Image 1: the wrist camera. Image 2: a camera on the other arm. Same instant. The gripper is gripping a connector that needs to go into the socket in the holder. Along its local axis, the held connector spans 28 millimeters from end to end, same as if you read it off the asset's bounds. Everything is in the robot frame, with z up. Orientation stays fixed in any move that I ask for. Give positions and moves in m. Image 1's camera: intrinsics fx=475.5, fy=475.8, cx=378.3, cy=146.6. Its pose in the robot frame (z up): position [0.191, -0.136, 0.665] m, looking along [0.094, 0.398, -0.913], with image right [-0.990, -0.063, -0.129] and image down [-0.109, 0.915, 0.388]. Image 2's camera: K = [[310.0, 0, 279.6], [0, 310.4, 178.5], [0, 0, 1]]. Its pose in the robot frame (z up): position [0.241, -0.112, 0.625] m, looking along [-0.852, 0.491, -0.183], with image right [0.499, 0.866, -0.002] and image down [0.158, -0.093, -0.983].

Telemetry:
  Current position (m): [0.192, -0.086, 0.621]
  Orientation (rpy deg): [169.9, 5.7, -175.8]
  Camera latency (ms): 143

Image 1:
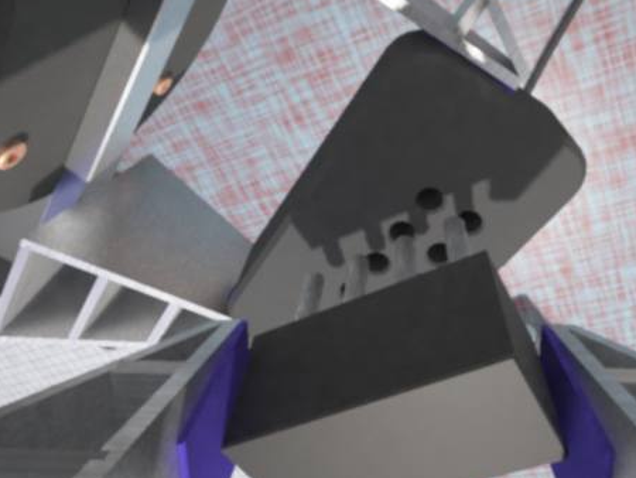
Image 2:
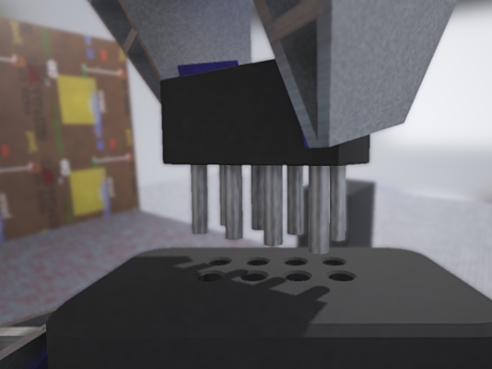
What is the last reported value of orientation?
[169.9, 5.7, -175.8]
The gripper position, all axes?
[0.192, -0.086, 0.621]
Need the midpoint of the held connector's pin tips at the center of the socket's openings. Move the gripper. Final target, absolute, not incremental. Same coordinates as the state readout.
[0.190, -0.083, 0.613]
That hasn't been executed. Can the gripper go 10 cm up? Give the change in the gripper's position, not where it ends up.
[0.000, 0.000, 0.100]
